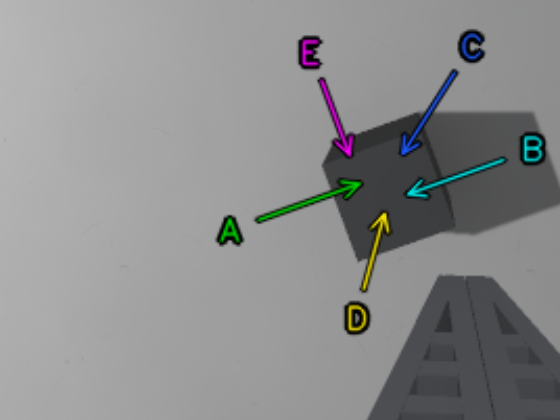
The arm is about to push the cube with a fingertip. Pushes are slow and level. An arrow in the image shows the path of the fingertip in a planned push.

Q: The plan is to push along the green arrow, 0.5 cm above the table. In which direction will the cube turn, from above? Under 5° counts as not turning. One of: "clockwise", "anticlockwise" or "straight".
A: straight
